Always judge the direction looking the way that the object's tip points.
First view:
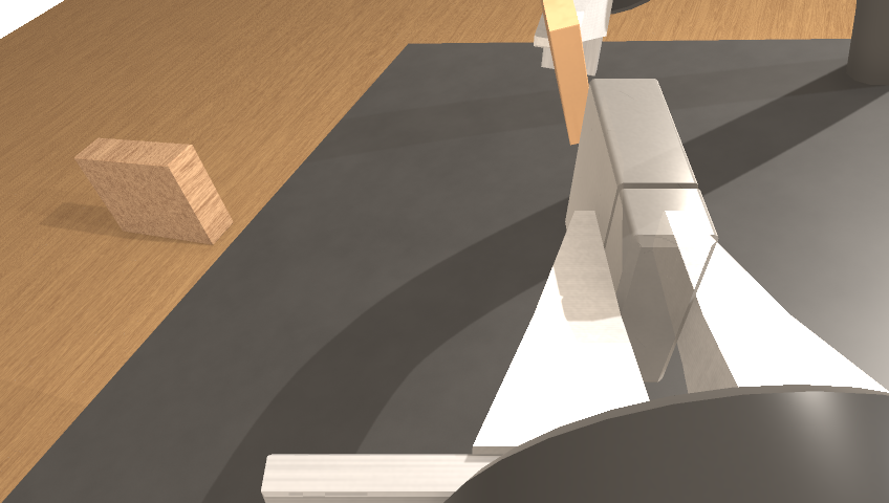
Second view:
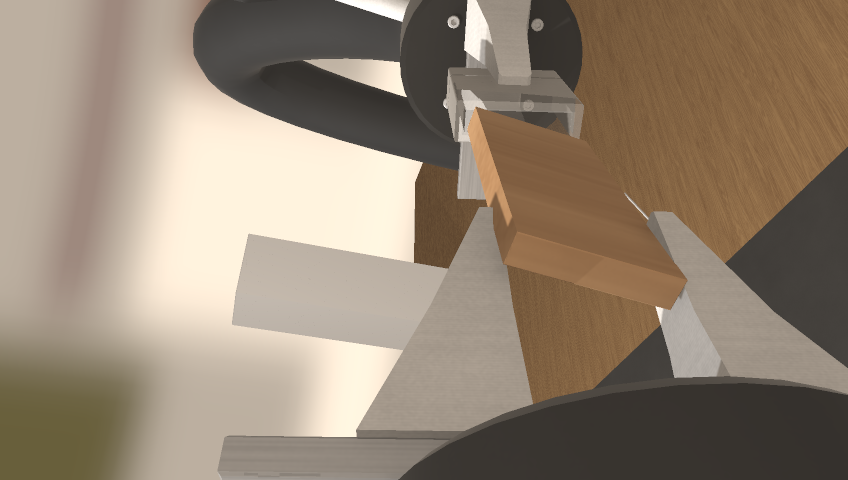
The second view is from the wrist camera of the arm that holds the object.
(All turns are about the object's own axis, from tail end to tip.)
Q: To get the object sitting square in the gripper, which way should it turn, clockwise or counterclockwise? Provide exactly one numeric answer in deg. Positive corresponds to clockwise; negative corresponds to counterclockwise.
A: -16
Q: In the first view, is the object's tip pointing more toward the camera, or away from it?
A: Toward
